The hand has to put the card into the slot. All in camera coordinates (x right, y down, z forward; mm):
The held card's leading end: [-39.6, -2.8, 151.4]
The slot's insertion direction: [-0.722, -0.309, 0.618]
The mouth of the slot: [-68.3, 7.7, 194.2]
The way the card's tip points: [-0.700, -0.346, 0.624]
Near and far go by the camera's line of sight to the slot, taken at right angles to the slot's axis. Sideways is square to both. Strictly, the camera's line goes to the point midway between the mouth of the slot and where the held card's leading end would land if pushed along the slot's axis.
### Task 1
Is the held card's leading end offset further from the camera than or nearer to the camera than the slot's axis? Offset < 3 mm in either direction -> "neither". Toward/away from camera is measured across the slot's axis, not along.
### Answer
Nearer

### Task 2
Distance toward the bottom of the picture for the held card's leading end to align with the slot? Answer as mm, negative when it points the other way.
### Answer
+16.2

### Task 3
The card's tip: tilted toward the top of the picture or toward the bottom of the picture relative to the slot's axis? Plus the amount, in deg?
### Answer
2.5 degrees up
